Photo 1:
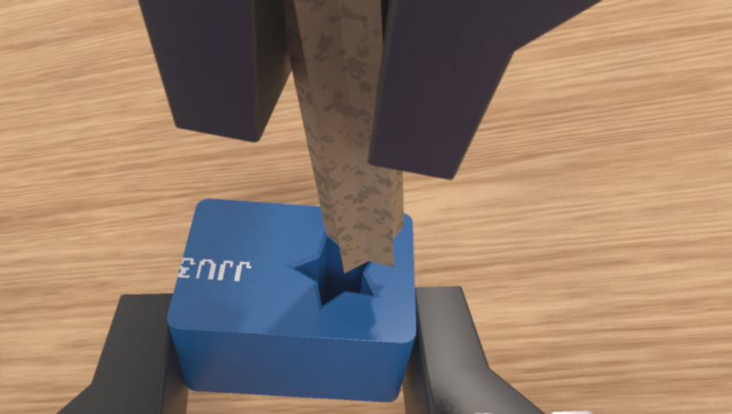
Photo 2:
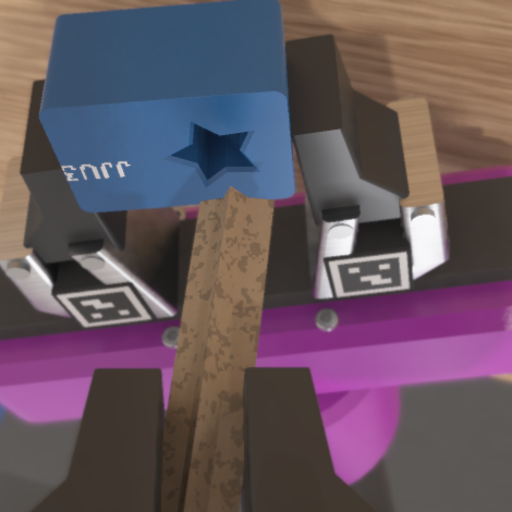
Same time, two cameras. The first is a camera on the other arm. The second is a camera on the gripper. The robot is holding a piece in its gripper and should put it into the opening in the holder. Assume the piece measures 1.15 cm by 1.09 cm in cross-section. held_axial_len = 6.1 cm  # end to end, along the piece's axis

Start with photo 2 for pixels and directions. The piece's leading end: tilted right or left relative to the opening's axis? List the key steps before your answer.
Leading end at (240, 206)
30 mm back along its center line: (214, 396)
If it were straight, that would be at (242, 387)
The difference has a component of 28.2 px left
At about 7.5 px/mm, that's 28.2 / 7.5 = 3.8 mm
Its rear end leans asin(3.8 / 30) = 7° that way, so its leading end points right
Final answer: right

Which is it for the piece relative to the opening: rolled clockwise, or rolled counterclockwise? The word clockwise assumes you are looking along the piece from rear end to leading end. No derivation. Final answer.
clockwise

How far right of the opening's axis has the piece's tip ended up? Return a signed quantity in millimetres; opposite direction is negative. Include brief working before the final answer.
Leading end at (240, 206), opening at (215, 155)
Gap along the axis ≈ 9.3 mm
Pushed straight in, it lands at (239, 159)
Its miss has a component of 24.4 px right
Scale that way ≈ 6.36 px/mm
Offset = 24.4 / 6.36 = 3.8 mm
Final answer: +3.8

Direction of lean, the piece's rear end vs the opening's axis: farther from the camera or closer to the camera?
farther

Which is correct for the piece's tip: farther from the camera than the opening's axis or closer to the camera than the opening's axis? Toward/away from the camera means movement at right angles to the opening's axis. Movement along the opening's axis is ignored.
farther

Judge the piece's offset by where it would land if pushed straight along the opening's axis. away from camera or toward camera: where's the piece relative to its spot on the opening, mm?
away from camera, 1.0 mm

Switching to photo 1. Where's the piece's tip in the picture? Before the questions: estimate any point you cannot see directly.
(366, 241)

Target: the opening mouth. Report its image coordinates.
(338, 268)

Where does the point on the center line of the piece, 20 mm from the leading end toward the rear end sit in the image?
(356, 154)

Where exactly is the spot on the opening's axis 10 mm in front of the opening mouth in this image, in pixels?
(342, 229)

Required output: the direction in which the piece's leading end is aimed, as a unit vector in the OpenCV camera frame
[0.06, 0.57, 0.82]

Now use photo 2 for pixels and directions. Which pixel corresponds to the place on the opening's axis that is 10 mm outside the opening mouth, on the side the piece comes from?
(214, 205)

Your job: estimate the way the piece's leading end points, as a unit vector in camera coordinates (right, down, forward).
[0.09, -0.89, 0.45]

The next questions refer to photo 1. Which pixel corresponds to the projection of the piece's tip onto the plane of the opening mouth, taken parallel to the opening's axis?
(361, 278)

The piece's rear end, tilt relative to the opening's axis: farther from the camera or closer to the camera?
closer

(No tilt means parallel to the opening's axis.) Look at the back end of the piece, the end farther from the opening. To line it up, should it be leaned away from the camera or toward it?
Away

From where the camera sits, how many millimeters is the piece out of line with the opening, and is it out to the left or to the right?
3.7 mm, to the right

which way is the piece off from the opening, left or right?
right

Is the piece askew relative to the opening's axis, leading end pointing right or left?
right

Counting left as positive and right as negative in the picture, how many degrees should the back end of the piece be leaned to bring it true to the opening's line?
-8°
